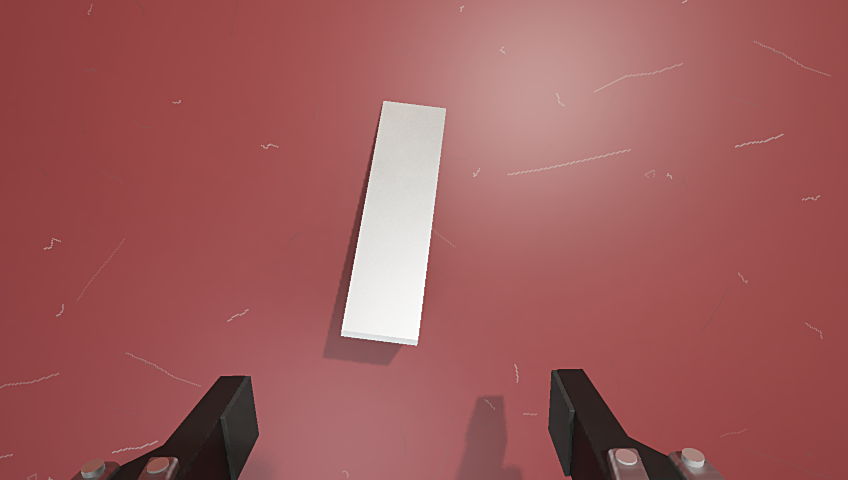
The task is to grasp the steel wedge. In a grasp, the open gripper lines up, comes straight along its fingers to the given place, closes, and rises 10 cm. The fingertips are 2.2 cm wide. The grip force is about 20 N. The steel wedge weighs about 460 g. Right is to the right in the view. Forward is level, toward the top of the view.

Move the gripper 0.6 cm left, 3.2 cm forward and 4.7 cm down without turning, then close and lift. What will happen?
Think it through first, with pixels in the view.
Open fingertips: (280, 285) and (508, 280)
Their height above the table: 1.5 cm
Way in: clear.
The fingers overlap it by 3.3 cm from their tips.
Width at the pads: 2.9 cm
Once gripped, the pads press on it head-on.
Weight: about 460 g
Center of mass: (395, 244)
The pads can hold that.
Answer: It's held firmly, and lifts cleanly.
